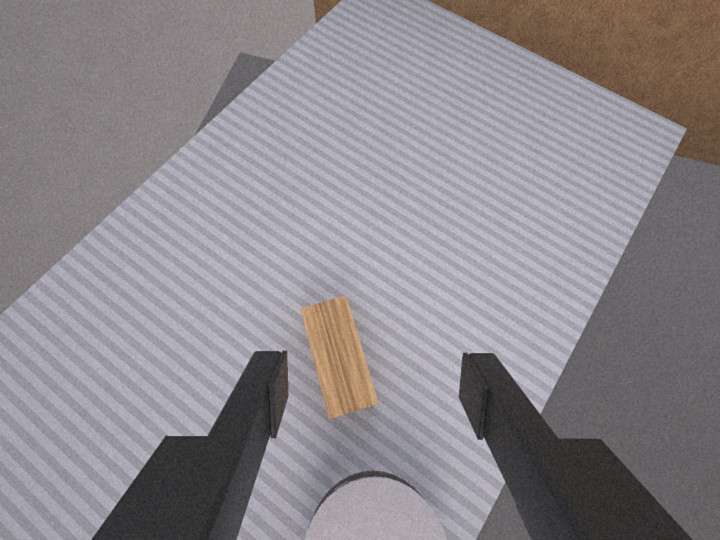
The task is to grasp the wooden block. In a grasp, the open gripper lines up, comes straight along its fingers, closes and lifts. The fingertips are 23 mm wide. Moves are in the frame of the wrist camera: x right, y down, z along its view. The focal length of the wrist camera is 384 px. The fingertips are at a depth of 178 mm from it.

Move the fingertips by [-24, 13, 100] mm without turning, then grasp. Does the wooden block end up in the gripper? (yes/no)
yes

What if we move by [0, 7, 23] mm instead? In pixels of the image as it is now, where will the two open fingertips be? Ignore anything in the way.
[296, 374] and [448, 376]

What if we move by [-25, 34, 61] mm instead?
[265, 401] and [394, 403]

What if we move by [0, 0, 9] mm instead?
[291, 368] and [455, 369]

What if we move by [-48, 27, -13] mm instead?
[170, 443] and [356, 444]

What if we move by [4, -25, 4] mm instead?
[298, 317] and [467, 319]

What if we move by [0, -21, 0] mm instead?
[288, 327] and [460, 328]

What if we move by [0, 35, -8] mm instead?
[284, 456] and [465, 457]

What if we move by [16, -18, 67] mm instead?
[333, 317] and [458, 318]
